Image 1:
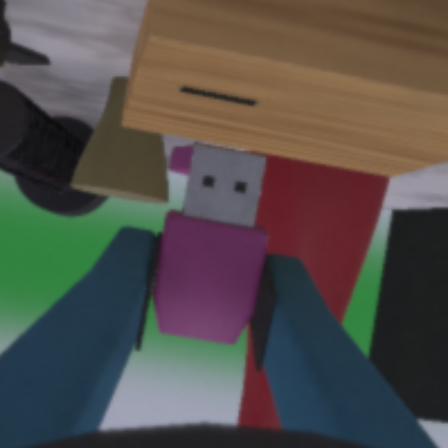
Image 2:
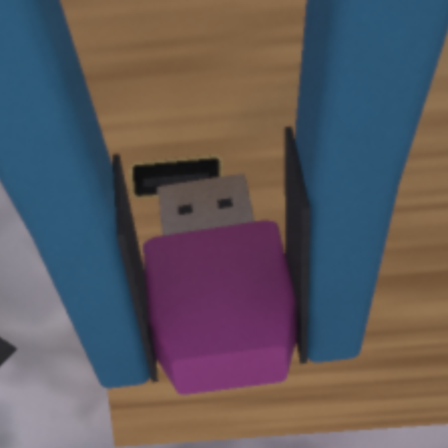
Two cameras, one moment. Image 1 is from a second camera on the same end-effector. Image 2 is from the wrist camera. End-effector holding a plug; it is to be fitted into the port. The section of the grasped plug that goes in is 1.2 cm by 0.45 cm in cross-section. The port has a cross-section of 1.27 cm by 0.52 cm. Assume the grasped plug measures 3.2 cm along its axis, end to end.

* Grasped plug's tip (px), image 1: [230, 148]
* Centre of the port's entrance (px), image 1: [218, 96]
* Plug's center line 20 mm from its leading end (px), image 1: [209, 266]
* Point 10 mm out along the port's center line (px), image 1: [208, 155]
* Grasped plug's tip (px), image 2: [202, 191]
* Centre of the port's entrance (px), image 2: [176, 177]
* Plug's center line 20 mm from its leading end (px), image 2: [218, 297]
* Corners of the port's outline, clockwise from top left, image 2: [131, 165], [219, 157], [219, 189], [134, 196]
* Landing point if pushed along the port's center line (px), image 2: [197, 162]
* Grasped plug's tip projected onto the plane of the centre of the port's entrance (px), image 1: [238, 97]

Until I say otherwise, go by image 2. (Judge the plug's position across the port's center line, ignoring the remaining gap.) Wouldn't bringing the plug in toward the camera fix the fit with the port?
No

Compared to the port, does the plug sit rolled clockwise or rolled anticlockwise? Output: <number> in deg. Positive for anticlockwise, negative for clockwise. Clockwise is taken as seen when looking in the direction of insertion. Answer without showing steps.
5

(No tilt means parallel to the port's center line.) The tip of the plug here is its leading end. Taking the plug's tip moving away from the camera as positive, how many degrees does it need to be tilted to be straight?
11°

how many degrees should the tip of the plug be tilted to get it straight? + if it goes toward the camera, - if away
-11°

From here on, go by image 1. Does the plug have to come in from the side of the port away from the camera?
No

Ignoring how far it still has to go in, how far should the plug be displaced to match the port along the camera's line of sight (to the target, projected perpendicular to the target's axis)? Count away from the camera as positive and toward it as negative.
+2 mm

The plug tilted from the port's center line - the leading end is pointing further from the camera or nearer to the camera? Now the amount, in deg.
Nearer, 11°

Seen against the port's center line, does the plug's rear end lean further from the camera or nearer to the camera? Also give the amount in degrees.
Further, 11°
